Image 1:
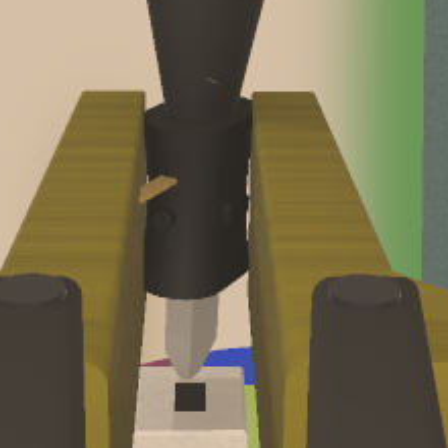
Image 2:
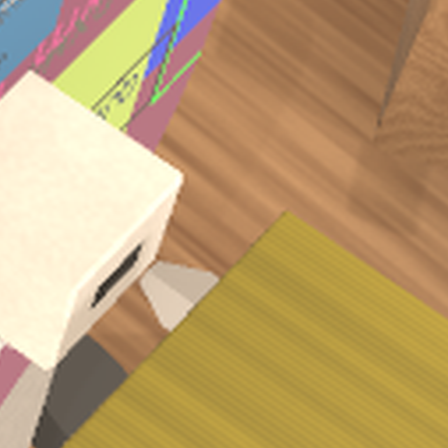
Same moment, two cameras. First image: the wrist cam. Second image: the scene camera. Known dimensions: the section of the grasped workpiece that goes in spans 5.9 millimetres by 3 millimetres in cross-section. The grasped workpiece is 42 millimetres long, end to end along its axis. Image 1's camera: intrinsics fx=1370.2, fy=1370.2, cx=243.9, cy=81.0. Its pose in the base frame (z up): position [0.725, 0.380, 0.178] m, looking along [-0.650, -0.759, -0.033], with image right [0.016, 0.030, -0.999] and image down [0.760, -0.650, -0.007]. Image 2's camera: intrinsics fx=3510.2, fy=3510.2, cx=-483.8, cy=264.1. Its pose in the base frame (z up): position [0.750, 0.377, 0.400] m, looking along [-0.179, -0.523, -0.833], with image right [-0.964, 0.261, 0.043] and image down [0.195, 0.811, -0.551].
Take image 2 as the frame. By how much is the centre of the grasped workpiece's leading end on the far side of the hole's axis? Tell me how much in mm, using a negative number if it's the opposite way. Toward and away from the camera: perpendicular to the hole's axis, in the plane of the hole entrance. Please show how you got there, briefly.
Image 2: tip at (149, 271), hole at (117, 274)
Image 1: tip at (189, 373), hole at (190, 397)
Let g be the gap along the axis, d the offset away from image 2's camera, and s the offset downward in image 2
s ≈ -1.6 mm
In image 2 it looks 1.8 mm out along the axis: 0.98 g + 0.2 d = 1.8
In image 1 it looks -0.1 mm across the axis (right is positive): 0.83 d + 0.55 s = -0.1
Solving: g = 1.6 mm, d = 0.9 mm
Final answer: 0.9
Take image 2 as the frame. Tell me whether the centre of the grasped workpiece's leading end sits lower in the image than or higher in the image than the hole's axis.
Higher
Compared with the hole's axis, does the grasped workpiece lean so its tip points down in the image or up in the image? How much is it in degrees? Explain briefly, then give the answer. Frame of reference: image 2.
Tip at (149, 271)
10 mm back along its center line: (256, 349)
If it were straight, that would be at (257, 346)
The difference has a component of 2.7 px down in the image
At about 13.3 px/mm, that's 2.7 / 13.3 = 0.2 mm
Its tail end leans asin(0.2 / 10) = 1° that way, so its tip points up in the image
Final answer: Up, 1°
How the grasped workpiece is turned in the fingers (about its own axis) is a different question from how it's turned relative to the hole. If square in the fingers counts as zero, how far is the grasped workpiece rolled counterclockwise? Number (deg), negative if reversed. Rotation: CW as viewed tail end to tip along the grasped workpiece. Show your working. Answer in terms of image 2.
Across its tip, its midline runs from (145, 277) to (153, 265)
Square in the fingers, that would run from (147, 275) to (151, 267)
So it's rolled about 28° clockwise
Final answer: -28
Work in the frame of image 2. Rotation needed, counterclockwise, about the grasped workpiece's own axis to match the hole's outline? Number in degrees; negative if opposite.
28
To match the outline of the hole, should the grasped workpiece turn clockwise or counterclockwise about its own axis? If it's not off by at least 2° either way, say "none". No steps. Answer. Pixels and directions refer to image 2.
Counterclockwise
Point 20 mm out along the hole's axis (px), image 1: (191, 216)
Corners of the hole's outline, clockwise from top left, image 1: (175, 383), (205, 383), (206, 411), (174, 411)
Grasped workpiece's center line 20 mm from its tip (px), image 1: (197, 194)
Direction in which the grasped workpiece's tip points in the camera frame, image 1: [-0.05, 0.96, 0.27]
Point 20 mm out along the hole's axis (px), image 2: (335, 426)
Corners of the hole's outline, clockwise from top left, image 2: (144, 238), (136, 262), (90, 311), (98, 287)
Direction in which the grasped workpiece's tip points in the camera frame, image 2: [-0.75, -0.58, 0.30]
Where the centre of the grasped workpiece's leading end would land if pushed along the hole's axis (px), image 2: (131, 259)
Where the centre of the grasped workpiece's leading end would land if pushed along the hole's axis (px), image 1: (189, 388)
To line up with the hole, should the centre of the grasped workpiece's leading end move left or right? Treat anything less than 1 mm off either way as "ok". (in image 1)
ok
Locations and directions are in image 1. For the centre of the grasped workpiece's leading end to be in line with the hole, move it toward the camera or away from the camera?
Toward
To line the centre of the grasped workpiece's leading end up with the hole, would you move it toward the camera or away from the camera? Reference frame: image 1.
Toward
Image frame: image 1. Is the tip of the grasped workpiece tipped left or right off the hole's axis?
Left
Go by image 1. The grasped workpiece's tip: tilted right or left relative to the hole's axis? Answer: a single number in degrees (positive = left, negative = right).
2
